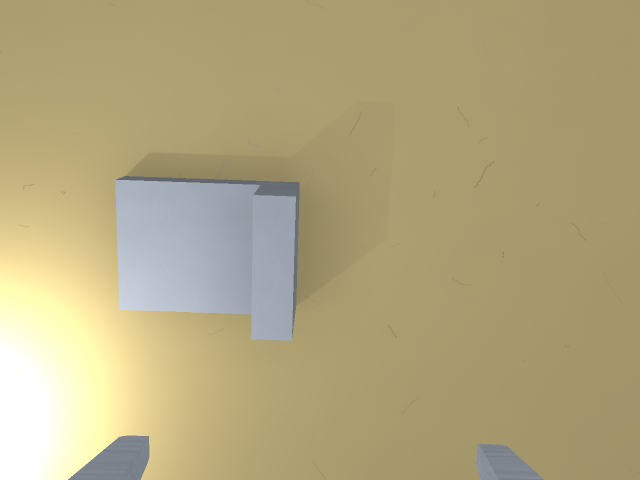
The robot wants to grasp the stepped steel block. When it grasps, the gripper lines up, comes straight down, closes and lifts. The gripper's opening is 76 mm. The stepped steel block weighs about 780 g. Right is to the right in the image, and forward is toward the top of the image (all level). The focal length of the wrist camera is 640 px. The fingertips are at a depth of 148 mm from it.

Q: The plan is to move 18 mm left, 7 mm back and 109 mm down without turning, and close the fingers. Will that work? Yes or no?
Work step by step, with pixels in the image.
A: Open fingertips: (177, 318) and (366, 323)
Their height above the table: 50 mm
Way in: clear.
Between the pads: nothing. They close 5 mm short of it.
Answer: No
